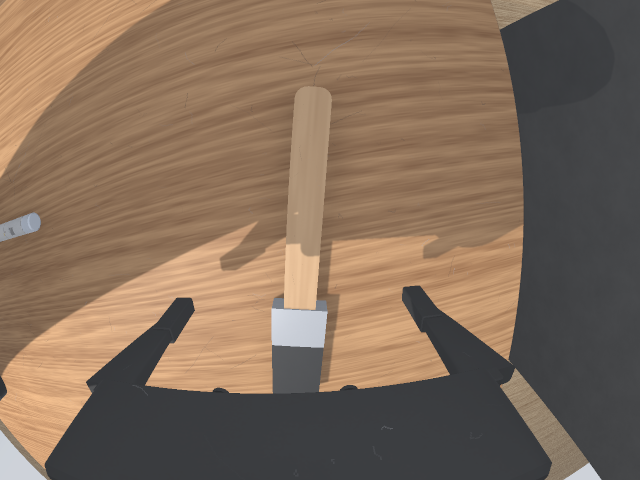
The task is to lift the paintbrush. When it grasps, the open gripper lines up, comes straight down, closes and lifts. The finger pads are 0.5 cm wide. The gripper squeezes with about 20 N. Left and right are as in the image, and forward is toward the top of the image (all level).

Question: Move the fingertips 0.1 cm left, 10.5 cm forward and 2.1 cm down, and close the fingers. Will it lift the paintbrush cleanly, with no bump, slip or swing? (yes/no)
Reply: no

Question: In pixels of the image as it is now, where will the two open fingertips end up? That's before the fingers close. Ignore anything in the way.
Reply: (189, 96) and (396, 82)

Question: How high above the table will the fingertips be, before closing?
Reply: 0.9 cm

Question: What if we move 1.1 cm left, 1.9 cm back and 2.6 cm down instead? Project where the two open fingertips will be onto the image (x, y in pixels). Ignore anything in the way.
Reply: (195, 310) and (367, 303)
